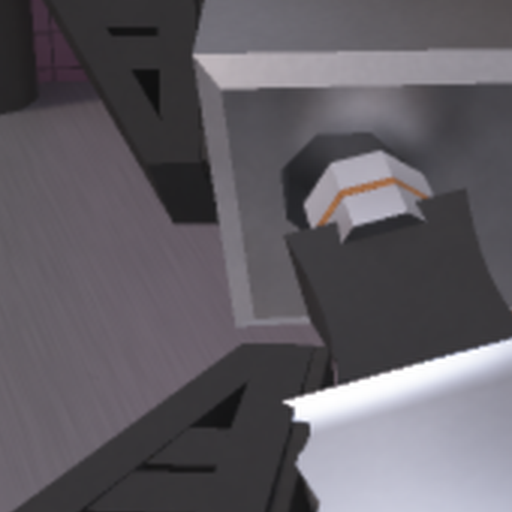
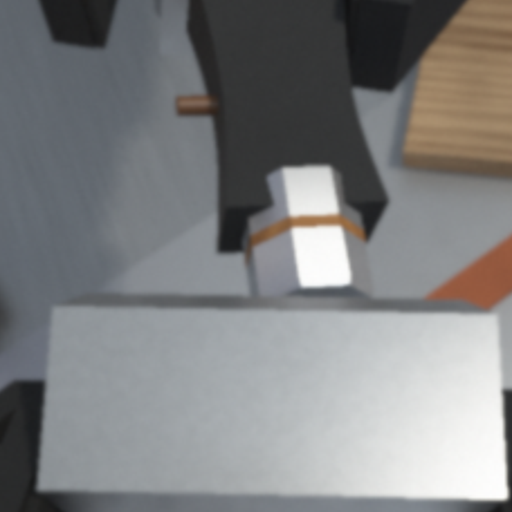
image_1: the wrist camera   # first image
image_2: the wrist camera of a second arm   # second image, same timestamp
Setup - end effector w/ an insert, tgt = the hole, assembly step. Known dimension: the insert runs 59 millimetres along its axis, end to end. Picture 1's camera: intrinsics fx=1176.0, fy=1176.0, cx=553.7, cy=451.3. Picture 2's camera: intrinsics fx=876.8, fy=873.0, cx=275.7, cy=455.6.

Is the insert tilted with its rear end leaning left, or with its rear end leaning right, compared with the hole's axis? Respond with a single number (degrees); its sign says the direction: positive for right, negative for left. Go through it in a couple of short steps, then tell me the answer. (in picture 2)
Tip at (313, 310)
30 mm back along its center line: (267, 27)
If it were straight, that would be at (315, 23)
The difference has a component of 47.9 px left
At about 10.31 px/mm, that's 47.9 / 10.31 = 4.6 mm
Its rear end leans asin(4.6 / 30) = 9° that way, so its tip points right
Answer: -9
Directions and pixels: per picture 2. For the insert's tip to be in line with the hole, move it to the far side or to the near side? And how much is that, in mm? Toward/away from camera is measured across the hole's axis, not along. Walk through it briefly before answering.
Picture 2: tip at (313, 310), hole at (331, 343)
Picture 1: tip at (368, 208), hole at (348, 193)
Let g be the gap along the axis, d the offset away from picture 2's camera, and s the offset to the right in picture 2
s ≈ -1.6 mm
In picture 2 it looks 2.9 mm out along the axis: 0.93 g - 0.37 d = 2.9
In picture 1 it looks 1.2 mm out along the axis: 0.46 g + 0.89 d - 0.02 s = 1.2
Solving: g = 3.0 mm, d = -0.2 mm
Answer: 0.2 mm to the far side
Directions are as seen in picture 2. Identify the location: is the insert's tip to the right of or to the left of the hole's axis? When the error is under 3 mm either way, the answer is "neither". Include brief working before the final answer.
Tip at (313, 310), hole at (331, 343)
Gap along the axis ≈ 3.1 mm
Pushed straight in, it lands at (313, 342)
Its miss has a component of 18.2 px left
Scale that way ≈ 11.4 px/mm
Offset = 18.2 / 11.4 = 1.6 mm
Answer: neither
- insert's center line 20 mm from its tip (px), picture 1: (419, 338)
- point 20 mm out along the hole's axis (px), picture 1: (352, 320)
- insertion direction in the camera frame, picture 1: [-0.15, -0.64, 0.76]
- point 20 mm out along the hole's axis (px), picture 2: (332, 143)
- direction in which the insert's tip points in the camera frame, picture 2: [0.14, 0.96, -0.24]
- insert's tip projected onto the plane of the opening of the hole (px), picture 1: (367, 191)
